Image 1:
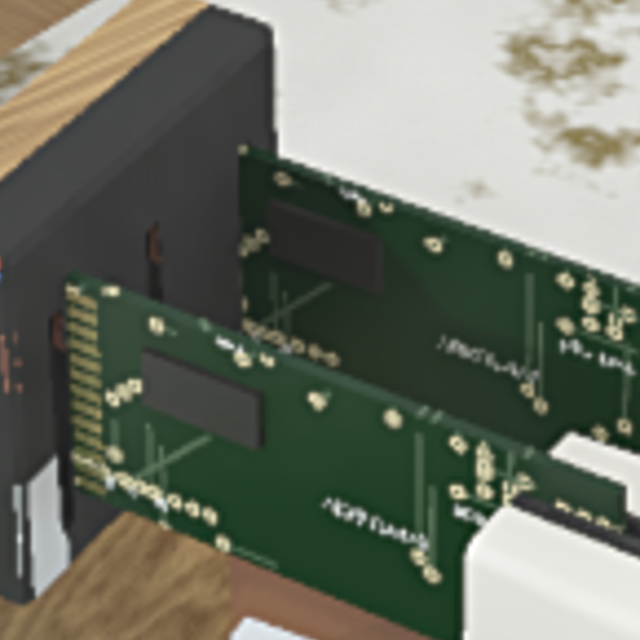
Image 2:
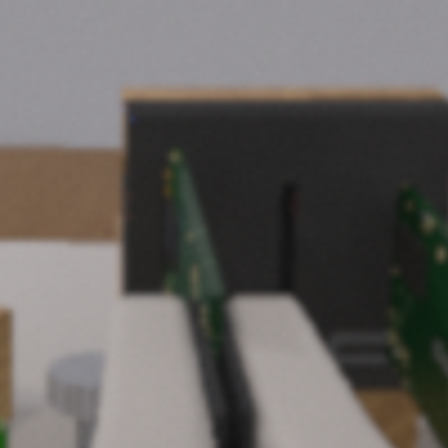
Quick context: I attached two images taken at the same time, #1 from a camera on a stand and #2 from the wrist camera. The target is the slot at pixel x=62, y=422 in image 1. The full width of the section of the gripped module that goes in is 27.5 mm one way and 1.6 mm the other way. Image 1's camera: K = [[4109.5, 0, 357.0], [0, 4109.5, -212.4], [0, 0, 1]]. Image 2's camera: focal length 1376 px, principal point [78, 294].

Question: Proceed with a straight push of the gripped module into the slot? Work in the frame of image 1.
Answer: No. Move the gripped module 4 mm toward the bottom of the picture and 4 mm to the far side. Then guide it straight in.
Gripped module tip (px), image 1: [73, 380]
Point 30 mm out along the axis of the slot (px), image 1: [305, 521]
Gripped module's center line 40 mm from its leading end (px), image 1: [404, 515]
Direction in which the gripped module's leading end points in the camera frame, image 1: [-0.85, -0.26, 0.46]
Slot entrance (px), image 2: [171, 273]
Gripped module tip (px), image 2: [172, 237]
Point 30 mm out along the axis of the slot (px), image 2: [186, 345]
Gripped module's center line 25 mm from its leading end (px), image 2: [185, 293]
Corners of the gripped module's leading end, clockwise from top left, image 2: [169, 147], [180, 147], [176, 323], [165, 323]
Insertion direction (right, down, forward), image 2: [0.00, -0.33, 0.94]
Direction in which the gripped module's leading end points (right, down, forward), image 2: [0.00, -0.33, 0.94]
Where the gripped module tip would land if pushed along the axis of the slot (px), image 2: [172, 234]
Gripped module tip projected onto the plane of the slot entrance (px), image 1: [59, 375]

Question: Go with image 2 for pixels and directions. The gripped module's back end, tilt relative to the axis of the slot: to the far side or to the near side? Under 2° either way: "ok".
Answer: ok
